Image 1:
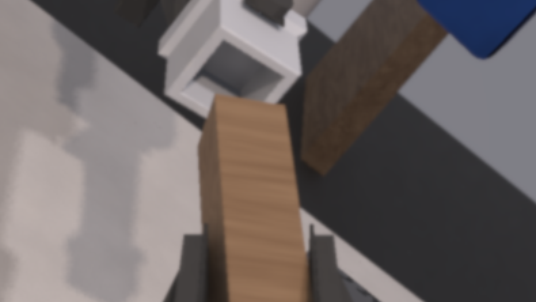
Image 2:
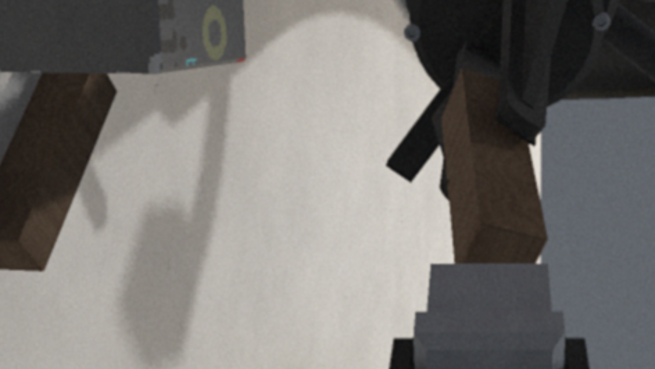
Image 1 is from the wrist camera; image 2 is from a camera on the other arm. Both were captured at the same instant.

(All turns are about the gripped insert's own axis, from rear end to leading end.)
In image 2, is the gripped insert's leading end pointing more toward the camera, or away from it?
Toward
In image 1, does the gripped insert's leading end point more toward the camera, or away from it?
Away
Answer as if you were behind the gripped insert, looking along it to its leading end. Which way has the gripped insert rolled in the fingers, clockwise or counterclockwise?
Clockwise
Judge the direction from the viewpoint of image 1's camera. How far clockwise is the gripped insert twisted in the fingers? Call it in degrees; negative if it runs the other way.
16
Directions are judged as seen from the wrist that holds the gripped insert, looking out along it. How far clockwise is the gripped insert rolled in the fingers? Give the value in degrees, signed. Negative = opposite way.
16
